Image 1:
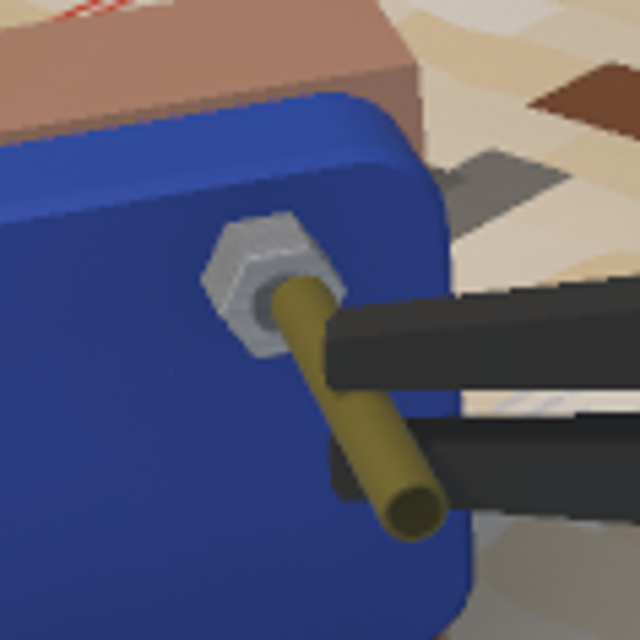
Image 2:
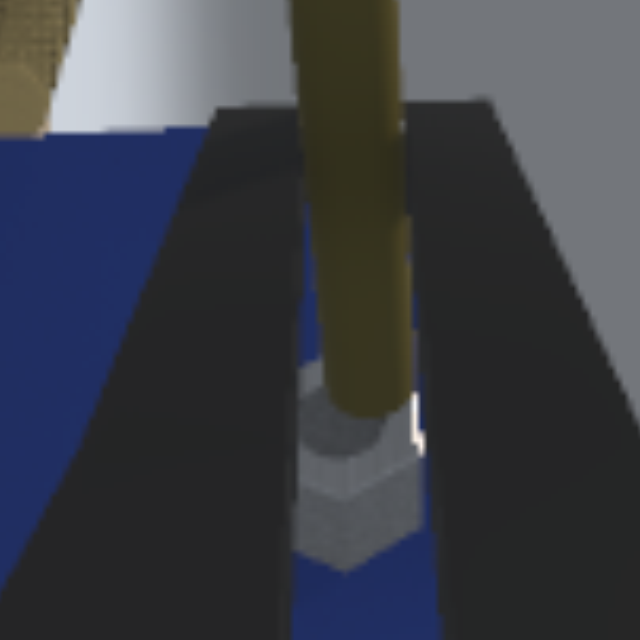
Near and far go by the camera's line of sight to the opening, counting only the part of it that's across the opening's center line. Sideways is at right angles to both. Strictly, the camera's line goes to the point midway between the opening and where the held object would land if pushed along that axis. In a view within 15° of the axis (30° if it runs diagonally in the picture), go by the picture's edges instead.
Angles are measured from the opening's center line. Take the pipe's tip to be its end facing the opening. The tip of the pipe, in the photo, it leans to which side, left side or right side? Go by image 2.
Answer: right

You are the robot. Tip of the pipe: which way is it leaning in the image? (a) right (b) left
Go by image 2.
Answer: a

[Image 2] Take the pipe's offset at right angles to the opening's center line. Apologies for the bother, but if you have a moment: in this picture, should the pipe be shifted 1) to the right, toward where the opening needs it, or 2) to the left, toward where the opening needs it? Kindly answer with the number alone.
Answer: 2
